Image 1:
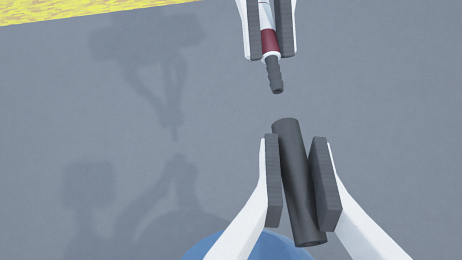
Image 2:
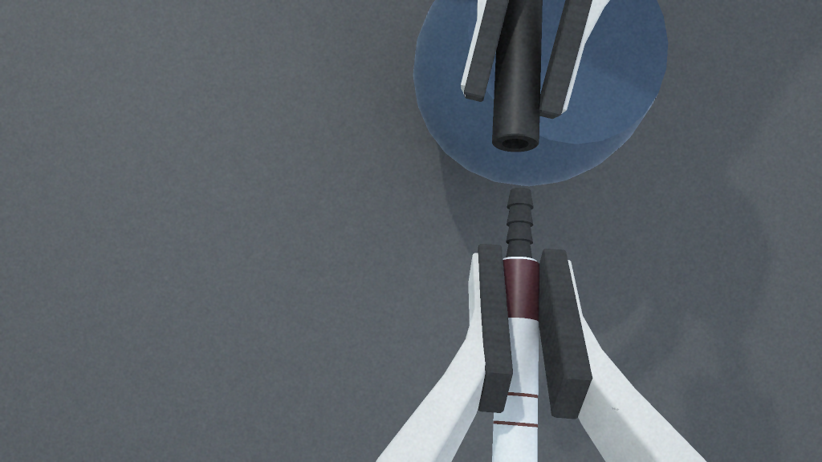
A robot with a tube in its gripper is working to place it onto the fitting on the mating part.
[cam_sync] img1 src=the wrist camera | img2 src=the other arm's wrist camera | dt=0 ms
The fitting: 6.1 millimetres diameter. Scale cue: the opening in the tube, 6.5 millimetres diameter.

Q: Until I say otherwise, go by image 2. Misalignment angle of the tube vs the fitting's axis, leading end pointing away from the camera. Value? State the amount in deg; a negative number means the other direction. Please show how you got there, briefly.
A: Leading end at (515, 143)
30 mm back along its center line: (519, 35)
If it were straight, that would be at (518, 38)
The difference has a component of 3.4 px towards the camera
At about 2.26 px/mm, that's 3.4 / 2.26 = 1.5 mm
Its rear end leans asin(1.5 / 30) = 3° that way, so its leading end points away from the camera
Answer: 3

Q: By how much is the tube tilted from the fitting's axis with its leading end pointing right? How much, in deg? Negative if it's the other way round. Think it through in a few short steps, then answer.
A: Leading end at (515, 143)
30 mm back along its center line: (519, 35)
If it were straight, that would be at (518, 38)
The difference has a component of 1.0 px right
At about 3.93 px/mm, that's 1.0 / 3.93 = 0.3 mm
Its rear end leans asin(0.3 / 30) = 1° that way, so its leading end points left
Answer: -1

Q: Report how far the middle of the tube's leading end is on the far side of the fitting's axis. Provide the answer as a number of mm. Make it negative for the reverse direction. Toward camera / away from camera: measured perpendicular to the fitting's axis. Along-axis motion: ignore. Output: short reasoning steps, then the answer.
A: Image 2: leading end at (515, 143), fitting at (520, 191)
Image 1: leading end at (284, 124), fitting at (277, 91)
Let g be the gap along the axis, d the offset away from image 2's camera, and s the offset to the right in image 2
s ≈ -1.5 mm
In image 2 it looks 11.6 mm out along the axis: 0.93 g - 0.36 d = 11.6
In image 1 it looks 13.9 mm out along the axis: 0.87 g + 0.46 d - 0.2 s = 13.9
Solving: g = 13.8 mm, d = 3.4 mm
Answer: 3.4
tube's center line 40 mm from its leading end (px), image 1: (306, 220)
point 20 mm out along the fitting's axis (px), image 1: (286, 134)
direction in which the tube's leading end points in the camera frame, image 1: [-0.11, -0.87, 0.48]
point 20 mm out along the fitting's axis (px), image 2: (522, 114)
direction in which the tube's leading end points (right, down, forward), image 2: [-0.08, 0.96, -0.25]
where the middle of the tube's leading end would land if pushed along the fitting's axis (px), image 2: (514, 196)
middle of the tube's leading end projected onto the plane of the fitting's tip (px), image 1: (278, 95)
